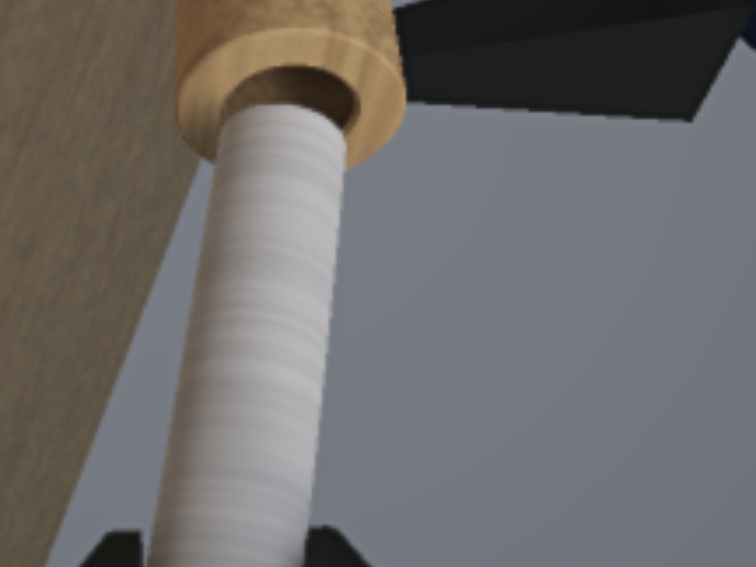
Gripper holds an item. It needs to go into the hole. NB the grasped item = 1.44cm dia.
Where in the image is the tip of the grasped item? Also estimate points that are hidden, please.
(283, 138)
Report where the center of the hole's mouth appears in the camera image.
(290, 112)
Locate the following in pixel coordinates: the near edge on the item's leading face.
(280, 103)
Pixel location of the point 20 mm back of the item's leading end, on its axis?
(263, 291)
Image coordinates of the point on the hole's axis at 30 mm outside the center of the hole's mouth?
(307, 341)
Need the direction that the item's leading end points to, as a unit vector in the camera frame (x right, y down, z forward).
[0.13, -0.77, 0.63]
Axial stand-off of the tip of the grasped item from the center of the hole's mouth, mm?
2.7 mm
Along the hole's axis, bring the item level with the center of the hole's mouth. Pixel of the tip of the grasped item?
(282, 120)
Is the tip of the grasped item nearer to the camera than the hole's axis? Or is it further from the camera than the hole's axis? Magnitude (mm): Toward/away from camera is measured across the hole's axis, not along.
1.3 mm further
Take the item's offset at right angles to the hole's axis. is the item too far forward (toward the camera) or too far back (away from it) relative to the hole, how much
too far back, 1.3 mm
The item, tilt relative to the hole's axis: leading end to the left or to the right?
Right
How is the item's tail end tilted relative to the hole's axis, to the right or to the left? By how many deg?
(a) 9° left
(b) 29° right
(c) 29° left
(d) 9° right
a
